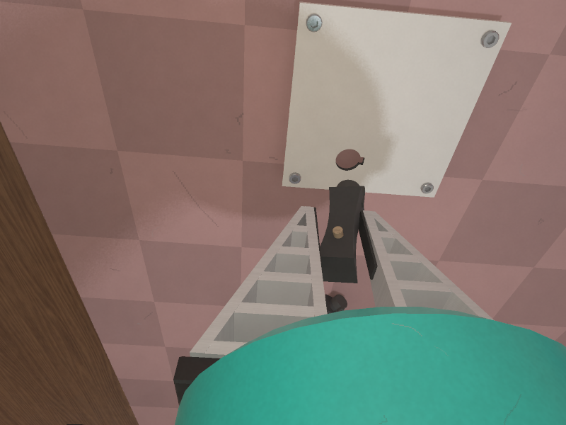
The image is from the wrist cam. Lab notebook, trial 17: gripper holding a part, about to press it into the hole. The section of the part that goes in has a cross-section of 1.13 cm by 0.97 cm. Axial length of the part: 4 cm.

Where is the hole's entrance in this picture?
(348, 160)
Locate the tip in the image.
(348, 188)
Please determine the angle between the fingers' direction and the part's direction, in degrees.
15
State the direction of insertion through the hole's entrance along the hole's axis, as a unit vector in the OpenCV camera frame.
[0.01, -0.64, 0.77]
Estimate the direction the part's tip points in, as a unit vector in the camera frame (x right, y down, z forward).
[0.22, -0.71, 0.67]
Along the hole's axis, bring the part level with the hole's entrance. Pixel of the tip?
(342, 161)
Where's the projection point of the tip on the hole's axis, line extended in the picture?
(354, 187)
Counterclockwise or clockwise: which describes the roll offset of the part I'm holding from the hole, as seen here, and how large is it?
Counterclockwise, 18°.
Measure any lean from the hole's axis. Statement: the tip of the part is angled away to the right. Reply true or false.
true
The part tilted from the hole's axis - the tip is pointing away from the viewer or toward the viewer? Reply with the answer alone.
Toward
